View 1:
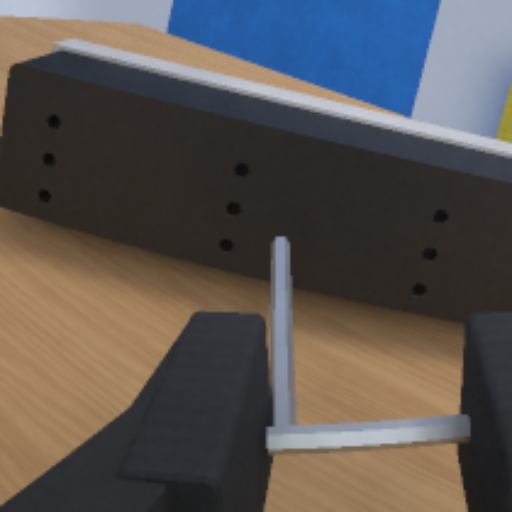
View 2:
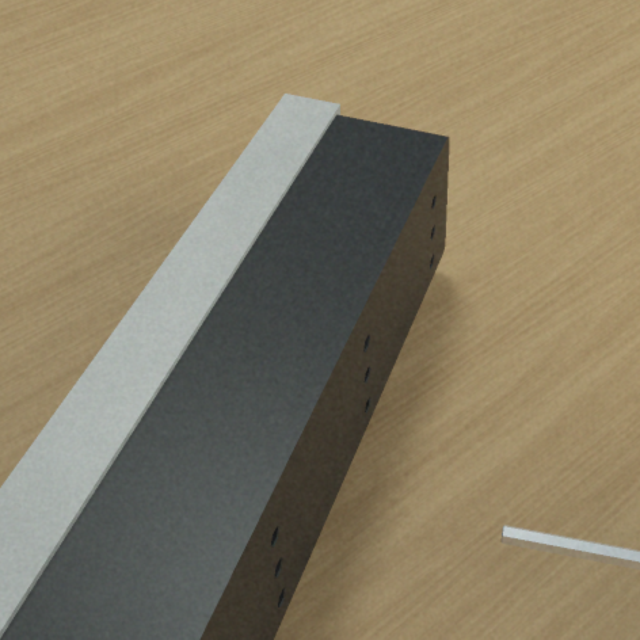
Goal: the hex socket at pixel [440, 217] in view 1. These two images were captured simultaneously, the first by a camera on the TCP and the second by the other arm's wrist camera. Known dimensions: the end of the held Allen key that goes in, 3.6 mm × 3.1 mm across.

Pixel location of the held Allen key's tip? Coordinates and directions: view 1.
[280, 243]
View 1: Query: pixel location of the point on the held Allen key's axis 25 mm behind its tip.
[280, 298]
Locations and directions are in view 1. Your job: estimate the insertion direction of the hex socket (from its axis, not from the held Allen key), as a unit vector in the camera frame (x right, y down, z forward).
[0.00, -0.17, 0.99]
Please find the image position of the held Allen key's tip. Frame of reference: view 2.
[502, 533]
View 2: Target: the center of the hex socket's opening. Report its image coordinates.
[366, 343]
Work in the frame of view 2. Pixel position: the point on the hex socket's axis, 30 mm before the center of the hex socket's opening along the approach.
[496, 376]
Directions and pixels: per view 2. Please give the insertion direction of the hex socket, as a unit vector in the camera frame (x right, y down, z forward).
[-0.94, -0.19, 0.28]
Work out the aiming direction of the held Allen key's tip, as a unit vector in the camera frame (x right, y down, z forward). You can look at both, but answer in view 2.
[-0.97, -0.12, 0.21]
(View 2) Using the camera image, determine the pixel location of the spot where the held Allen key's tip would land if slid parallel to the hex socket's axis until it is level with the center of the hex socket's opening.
[304, 475]
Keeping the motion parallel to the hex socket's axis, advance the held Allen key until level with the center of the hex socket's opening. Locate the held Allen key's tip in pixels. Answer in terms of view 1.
[298, 185]
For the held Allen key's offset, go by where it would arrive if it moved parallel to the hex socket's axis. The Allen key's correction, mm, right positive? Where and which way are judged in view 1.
36.2 mm
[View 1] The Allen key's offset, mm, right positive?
-36.2 mm
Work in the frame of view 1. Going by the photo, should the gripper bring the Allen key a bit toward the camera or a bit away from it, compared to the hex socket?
A bit away from the camera, 9.2 mm.
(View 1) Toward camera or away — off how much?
9.2 mm toward the camera.
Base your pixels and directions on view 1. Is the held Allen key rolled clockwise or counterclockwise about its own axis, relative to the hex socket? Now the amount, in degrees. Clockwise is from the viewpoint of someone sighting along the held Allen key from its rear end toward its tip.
Unclear from this view: probably between 7° counterclockwise and 47° counterclockwise. I'd look again from closer, or from another side.
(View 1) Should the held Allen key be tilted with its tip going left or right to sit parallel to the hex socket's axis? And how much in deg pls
6° right
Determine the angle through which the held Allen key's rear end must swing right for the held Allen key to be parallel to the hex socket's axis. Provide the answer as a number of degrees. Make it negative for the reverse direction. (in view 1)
-6
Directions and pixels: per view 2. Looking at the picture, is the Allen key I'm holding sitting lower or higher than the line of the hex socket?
lower
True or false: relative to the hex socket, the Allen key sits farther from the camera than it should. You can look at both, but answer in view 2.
False
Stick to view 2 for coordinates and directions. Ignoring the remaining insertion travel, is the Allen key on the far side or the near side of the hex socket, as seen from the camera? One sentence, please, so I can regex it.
It is on the near side.
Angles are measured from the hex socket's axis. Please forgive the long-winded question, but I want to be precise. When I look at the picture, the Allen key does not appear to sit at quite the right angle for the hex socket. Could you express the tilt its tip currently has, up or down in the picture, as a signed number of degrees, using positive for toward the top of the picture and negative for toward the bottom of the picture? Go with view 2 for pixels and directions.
-5°
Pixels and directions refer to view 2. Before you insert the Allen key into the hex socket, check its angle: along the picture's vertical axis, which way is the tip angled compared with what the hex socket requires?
Down
